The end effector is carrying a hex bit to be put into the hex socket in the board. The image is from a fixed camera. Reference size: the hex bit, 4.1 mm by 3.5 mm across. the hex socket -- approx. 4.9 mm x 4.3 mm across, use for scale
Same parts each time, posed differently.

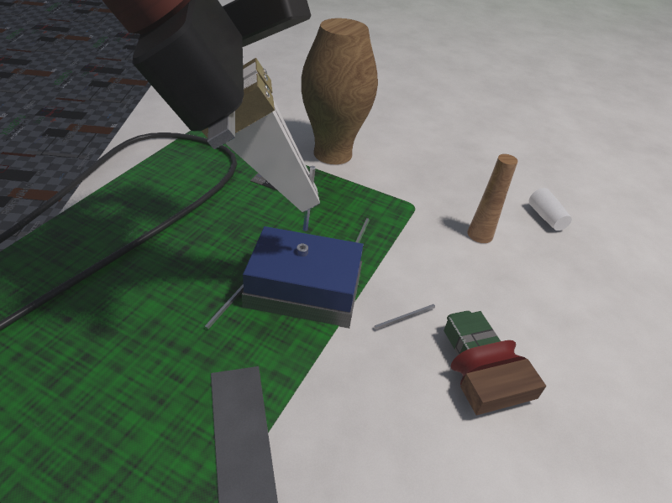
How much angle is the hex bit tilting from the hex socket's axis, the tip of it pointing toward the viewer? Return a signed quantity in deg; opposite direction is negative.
-1
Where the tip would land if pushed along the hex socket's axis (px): (304, 246)

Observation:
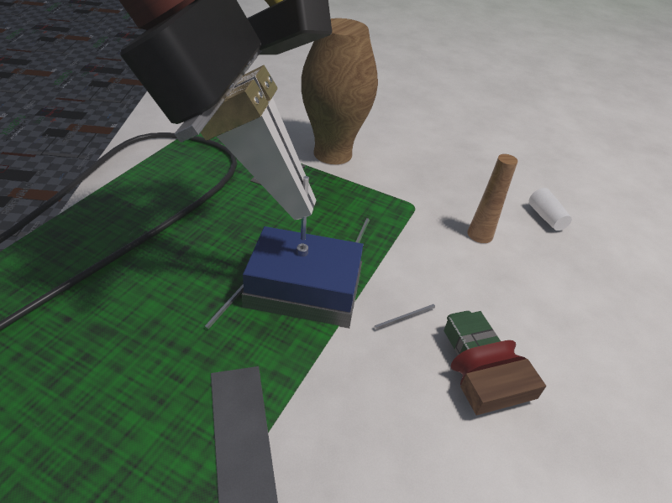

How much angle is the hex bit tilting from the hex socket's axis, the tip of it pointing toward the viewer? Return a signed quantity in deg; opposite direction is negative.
0
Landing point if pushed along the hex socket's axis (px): (302, 247)

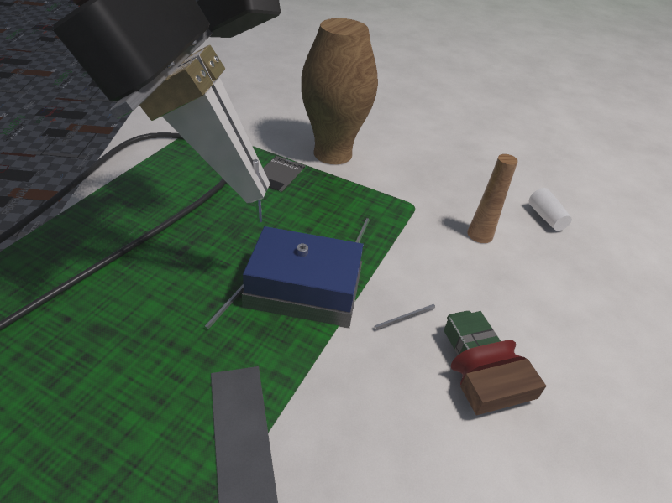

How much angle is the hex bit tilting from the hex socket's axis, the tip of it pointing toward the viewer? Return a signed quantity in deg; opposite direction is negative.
-3
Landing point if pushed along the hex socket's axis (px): (260, 236)

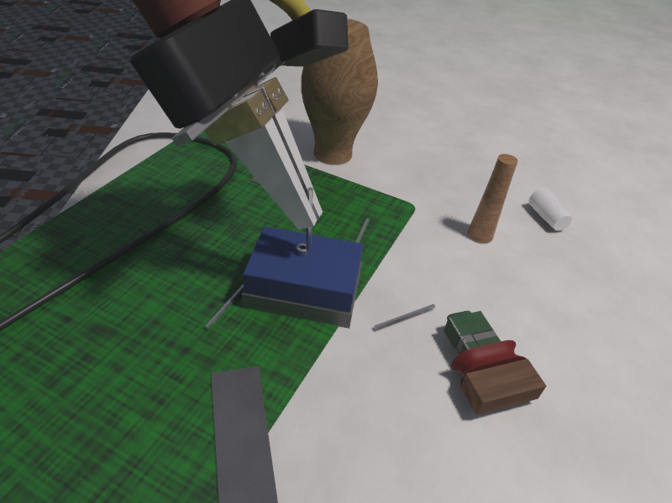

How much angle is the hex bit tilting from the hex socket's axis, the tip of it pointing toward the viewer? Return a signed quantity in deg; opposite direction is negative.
0
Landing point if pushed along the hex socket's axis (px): (308, 248)

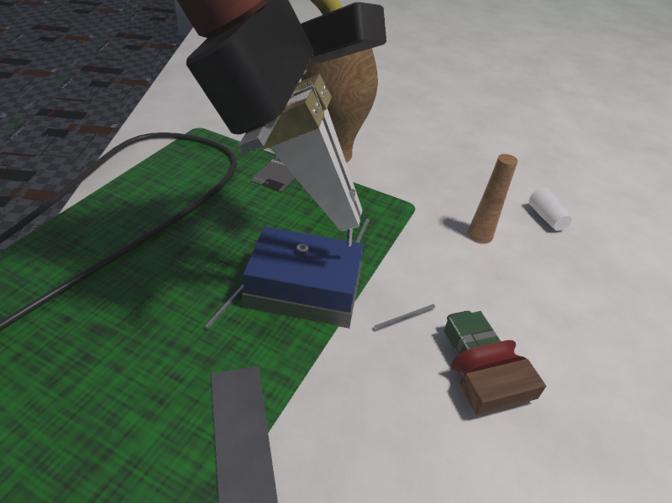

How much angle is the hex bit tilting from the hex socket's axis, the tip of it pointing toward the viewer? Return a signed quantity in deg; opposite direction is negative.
-8
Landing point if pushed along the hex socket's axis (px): (347, 253)

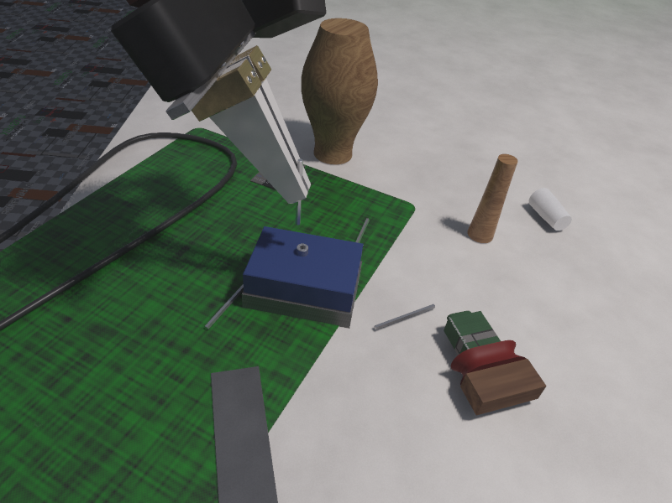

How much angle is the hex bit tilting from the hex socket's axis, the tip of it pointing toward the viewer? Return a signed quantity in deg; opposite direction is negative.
0
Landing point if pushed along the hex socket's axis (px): (297, 241)

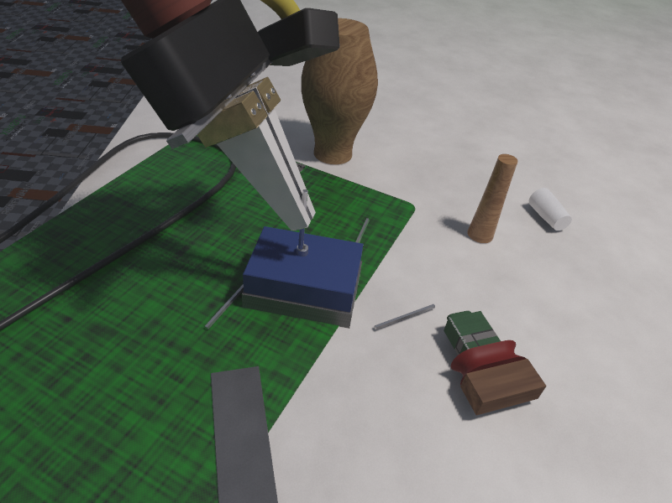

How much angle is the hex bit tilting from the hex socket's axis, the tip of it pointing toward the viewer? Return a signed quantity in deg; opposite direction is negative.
-3
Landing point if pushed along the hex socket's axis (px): (300, 249)
